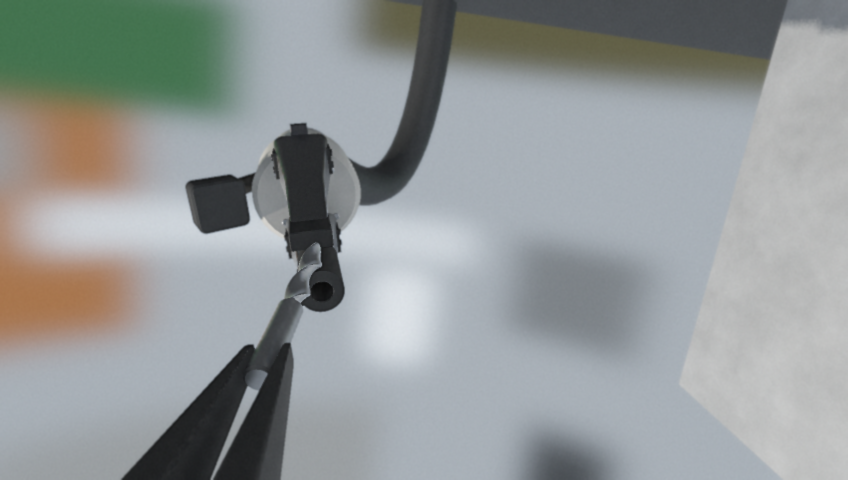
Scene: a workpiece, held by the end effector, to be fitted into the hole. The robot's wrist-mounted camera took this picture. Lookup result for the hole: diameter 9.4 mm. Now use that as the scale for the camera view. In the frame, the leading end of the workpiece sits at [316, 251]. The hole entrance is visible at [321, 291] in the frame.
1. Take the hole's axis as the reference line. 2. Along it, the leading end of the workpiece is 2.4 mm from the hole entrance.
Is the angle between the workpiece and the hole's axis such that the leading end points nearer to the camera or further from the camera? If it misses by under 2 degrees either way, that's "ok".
Nearer
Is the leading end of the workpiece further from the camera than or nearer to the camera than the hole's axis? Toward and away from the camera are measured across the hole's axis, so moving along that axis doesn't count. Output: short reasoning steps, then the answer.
Leading end at [316, 251], hole at [321, 291]
Gap along the axis ≈ 2.4 mm
Pushed straight in, it lands at [315, 249]
Its miss has a component of 42.7 px nearer to the camera
Scale that way ≈ 2.22 px/mm
Offset = 42.7 / 2.22 = 19.2 mm
Final answer: Nearer
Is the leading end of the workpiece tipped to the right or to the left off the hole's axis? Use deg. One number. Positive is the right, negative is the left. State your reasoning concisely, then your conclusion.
Leading end at [316, 251]
50 mm back along its center line: [283, 323]
If it were straight, that would be at [323, 313]
The difference has a component of 40.5 px to the left
At about 3.43 px/mm, that's 40.5 / 3.43 = 11.8 mm
Its back end leans asin(11.8 / 50) = 14° that way, so its leading end points to the right
Final answer: 14
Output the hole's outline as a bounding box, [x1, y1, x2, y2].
[310, 281, 333, 301]
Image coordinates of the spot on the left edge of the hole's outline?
[310, 293]
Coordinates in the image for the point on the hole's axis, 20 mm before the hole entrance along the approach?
[324, 315]
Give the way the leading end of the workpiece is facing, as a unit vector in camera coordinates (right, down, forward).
[-0.01, -0.41, 0.91]
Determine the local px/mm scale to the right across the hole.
2.5
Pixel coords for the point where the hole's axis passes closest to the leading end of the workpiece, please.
[322, 294]
